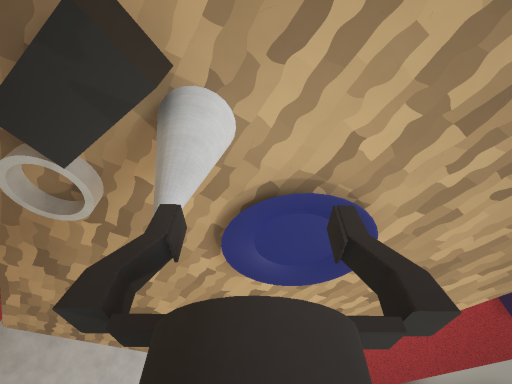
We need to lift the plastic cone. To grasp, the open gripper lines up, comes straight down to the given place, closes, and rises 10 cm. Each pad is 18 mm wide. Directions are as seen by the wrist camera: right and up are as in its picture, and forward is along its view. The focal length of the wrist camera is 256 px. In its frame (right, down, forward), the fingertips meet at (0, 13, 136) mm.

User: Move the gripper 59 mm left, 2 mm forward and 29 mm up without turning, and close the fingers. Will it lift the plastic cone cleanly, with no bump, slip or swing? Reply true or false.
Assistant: false

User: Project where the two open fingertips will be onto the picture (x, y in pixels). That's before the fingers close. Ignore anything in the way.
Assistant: (76, 161) and (219, 162)
